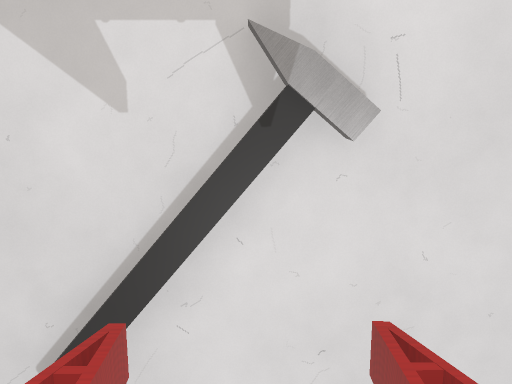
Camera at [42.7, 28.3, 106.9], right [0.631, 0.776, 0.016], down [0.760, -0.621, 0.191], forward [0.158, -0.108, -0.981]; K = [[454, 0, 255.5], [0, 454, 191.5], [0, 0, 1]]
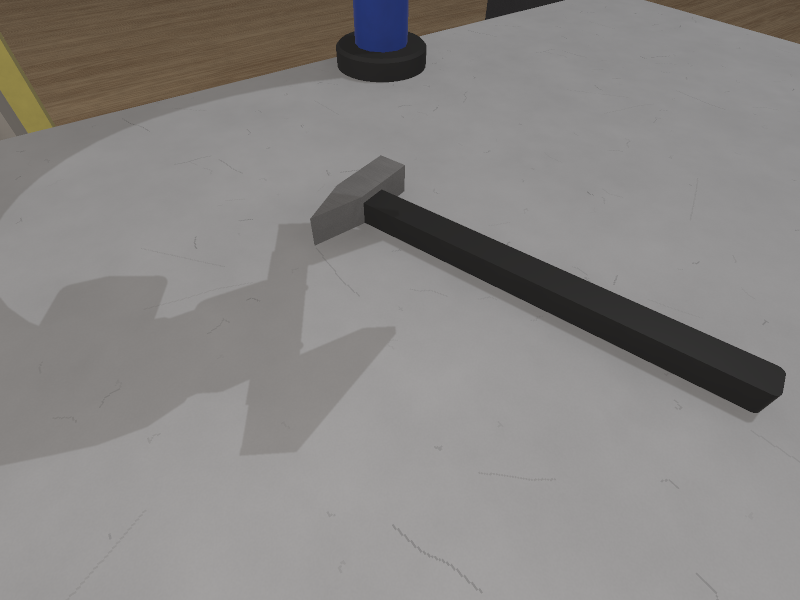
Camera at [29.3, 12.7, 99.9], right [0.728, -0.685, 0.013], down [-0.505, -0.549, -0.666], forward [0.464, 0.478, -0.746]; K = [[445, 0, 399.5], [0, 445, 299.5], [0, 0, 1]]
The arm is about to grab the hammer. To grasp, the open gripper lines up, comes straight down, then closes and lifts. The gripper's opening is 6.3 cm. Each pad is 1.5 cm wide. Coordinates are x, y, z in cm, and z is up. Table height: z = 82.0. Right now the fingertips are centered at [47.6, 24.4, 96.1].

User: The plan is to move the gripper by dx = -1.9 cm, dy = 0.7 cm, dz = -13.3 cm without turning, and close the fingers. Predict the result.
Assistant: It's held firmly, and lifts cleanly.
